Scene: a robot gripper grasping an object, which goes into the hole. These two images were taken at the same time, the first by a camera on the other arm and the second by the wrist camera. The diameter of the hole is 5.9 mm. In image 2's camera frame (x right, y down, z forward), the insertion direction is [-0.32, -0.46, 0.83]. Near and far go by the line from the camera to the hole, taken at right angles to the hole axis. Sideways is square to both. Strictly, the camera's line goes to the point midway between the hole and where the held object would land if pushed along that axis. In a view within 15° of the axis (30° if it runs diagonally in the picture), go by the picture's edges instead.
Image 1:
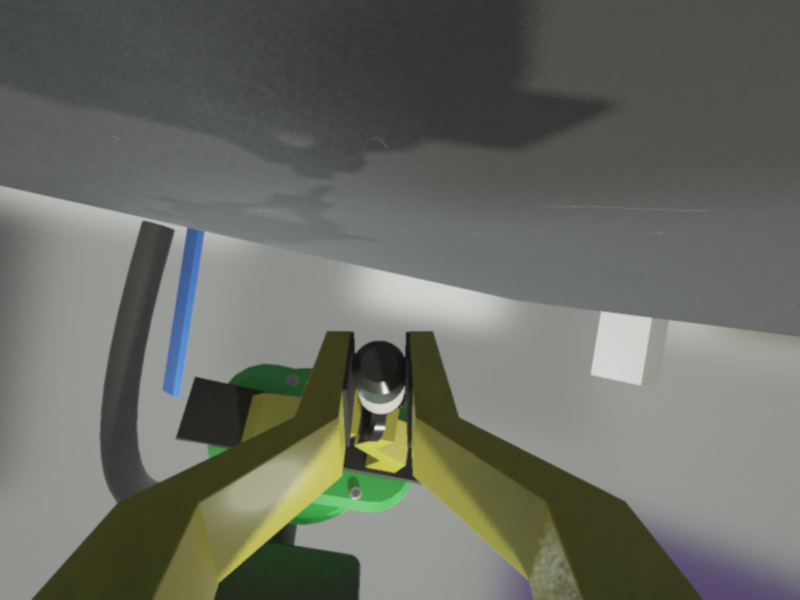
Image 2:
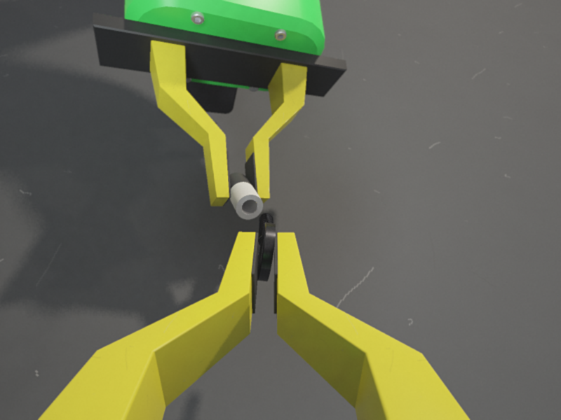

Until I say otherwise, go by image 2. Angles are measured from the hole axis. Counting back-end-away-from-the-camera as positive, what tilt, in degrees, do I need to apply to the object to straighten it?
10 degrees

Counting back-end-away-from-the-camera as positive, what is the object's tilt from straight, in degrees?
-10 degrees

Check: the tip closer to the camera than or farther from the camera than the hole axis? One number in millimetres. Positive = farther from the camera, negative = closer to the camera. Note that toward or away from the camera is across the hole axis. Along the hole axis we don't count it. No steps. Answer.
2.1

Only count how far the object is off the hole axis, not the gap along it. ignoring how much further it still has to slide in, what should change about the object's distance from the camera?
make it closer

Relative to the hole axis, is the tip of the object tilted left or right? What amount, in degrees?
15° right

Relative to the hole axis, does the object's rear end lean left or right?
left

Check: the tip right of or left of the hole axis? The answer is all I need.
right
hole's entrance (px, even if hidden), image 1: x=381, y=390
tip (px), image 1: x=396, y=398
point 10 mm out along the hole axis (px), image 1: x=381, y=399
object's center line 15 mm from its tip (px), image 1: x=379, y=407
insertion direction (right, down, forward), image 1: [0.01, -0.35, -0.94]
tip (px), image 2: x=266, y=218
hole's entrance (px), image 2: x=249, y=207
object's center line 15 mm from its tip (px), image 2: x=265, y=240
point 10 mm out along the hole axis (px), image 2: x=257, y=220
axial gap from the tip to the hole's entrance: 8.9 mm
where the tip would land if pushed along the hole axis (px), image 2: x=259, y=207
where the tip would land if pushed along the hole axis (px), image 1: x=397, y=390

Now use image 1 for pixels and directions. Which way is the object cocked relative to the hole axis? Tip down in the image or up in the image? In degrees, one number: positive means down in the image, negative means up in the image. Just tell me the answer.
1

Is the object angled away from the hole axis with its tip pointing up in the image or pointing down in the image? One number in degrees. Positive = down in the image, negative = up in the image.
1
